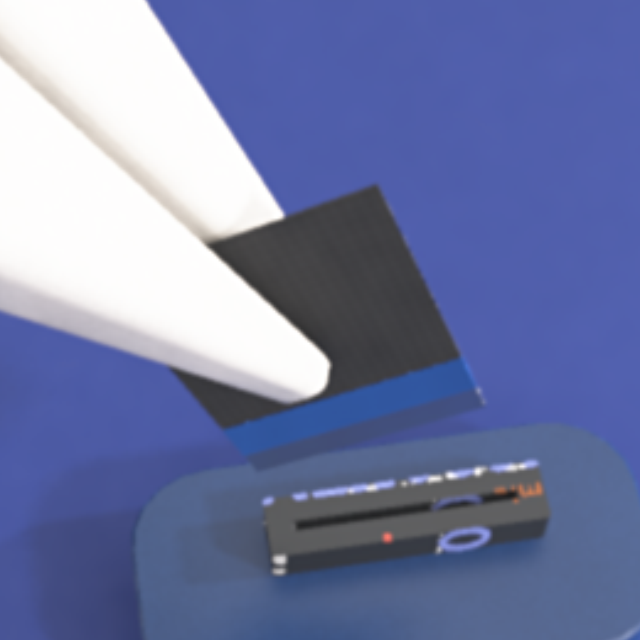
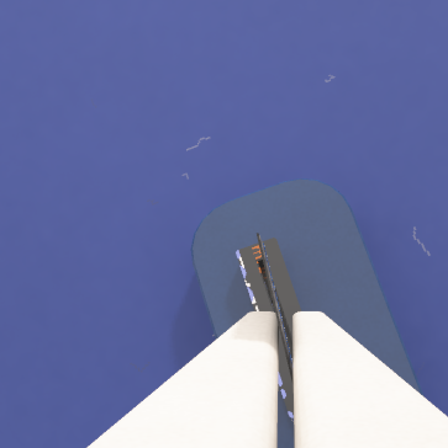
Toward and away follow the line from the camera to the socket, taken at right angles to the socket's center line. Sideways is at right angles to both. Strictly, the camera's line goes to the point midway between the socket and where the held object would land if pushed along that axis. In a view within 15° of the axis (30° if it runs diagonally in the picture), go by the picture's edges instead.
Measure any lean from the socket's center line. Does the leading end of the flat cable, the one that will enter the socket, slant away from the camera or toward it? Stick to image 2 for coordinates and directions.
away
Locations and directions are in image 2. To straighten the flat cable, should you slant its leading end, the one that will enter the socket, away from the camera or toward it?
toward
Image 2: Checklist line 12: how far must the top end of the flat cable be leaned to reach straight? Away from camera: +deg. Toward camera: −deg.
22°
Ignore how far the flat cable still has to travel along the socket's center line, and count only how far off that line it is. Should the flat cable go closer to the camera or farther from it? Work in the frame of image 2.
Farther
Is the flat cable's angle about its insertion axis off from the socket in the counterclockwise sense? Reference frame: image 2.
No.
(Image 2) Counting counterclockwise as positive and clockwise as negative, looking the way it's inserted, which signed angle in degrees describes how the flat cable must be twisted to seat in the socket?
5°
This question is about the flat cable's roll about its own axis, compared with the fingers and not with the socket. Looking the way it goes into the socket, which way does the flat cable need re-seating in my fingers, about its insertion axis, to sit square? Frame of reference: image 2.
Clockwise
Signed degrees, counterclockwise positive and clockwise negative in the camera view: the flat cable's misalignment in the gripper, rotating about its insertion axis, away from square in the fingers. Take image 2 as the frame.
13°
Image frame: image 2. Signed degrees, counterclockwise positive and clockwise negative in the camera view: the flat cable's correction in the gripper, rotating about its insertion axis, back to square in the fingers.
-13°
